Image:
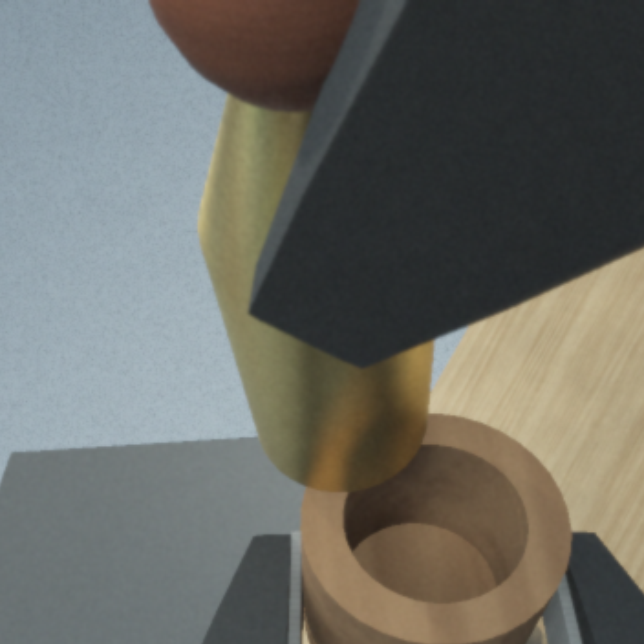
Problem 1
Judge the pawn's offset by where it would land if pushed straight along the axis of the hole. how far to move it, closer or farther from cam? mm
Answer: closer, 12 mm
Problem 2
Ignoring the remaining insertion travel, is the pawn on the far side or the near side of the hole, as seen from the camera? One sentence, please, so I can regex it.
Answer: It is on the far side.
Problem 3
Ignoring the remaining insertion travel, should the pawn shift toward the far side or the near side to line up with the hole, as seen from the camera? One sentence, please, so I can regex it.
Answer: It should shift toward the near side.
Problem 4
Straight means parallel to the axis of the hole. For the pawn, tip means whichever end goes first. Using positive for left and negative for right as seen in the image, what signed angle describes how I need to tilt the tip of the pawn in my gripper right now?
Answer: 3.4°
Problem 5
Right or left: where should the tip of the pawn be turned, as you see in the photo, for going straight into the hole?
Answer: left
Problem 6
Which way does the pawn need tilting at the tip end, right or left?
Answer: Left
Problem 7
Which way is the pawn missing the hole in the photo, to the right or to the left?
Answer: It's missing it to the left.
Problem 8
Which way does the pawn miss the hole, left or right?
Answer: left
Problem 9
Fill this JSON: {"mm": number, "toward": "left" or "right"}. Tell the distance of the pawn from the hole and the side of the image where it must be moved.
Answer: {"mm": 13, "toward": "right"}
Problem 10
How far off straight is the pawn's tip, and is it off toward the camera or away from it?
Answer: 8.4°, away from the camera
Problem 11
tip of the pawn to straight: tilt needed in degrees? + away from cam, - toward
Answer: -8.4°
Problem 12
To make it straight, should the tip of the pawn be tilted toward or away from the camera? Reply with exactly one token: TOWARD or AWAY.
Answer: TOWARD
